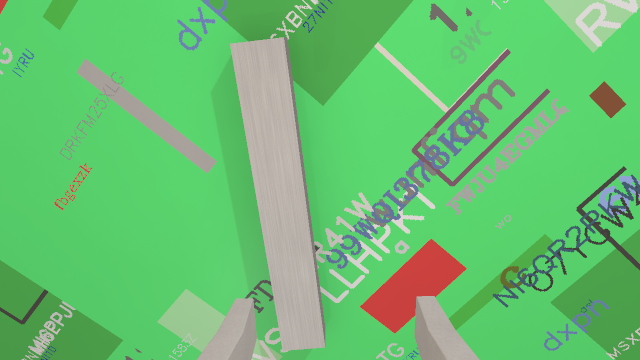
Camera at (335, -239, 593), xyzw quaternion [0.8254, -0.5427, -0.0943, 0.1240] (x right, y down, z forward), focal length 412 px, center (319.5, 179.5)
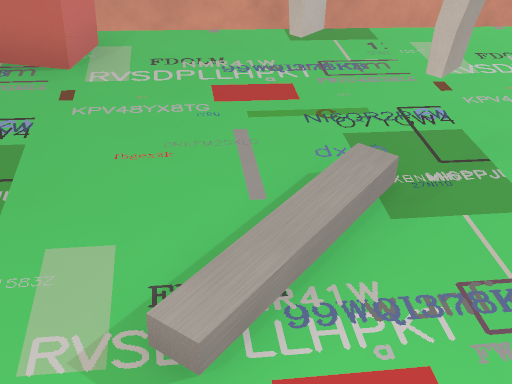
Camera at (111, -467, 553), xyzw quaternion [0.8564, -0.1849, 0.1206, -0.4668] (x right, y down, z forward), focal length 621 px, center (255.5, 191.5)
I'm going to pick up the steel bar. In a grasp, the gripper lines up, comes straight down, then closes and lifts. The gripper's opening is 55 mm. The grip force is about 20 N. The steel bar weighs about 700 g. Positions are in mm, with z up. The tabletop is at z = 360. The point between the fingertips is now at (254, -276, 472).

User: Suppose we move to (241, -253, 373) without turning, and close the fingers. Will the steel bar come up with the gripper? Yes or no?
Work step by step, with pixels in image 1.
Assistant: Open fingertips: (239, 214) and (335, 213)
Their height above the table: 13 mm
Way in: clear.
The fingers overlap it by 5 mm from their tips.
Width at the pads: 27 mm
Once gripped, the pads press on it about 5° from head-on.
Weight: about 700 g
Center of mass: (284, 207), 3 mm horizontally from the middle of where it's gripped
The pads can hold that.
Answer: Yes
